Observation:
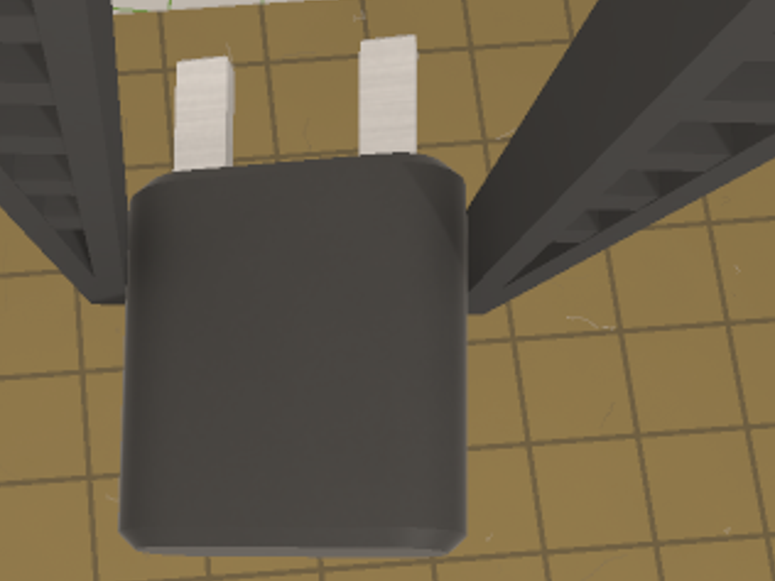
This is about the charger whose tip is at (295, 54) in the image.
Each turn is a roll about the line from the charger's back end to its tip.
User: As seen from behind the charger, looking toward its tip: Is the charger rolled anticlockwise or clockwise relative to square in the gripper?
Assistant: Anticlockwise
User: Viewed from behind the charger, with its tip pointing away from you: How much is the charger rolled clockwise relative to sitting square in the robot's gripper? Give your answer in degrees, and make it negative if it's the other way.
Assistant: -15
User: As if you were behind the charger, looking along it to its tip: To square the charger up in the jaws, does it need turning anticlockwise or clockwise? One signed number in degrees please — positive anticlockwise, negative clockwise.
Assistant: -15
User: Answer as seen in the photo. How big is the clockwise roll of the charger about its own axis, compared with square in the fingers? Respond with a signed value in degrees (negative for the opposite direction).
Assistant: -15
